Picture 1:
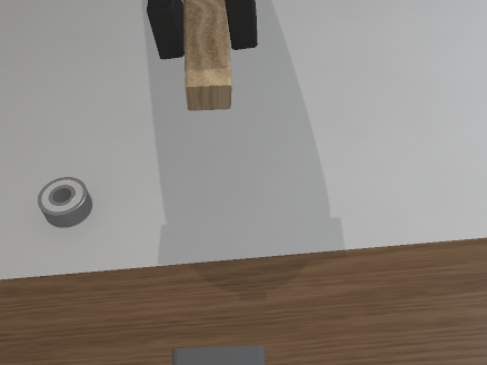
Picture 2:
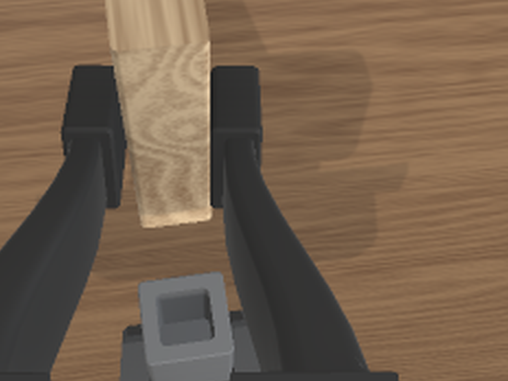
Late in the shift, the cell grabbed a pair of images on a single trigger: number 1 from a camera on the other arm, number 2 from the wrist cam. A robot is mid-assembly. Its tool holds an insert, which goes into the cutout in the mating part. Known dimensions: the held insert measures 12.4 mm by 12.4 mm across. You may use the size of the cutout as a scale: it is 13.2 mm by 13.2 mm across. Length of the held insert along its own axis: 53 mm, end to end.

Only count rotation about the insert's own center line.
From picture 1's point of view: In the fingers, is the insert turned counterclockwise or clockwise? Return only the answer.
Clockwise
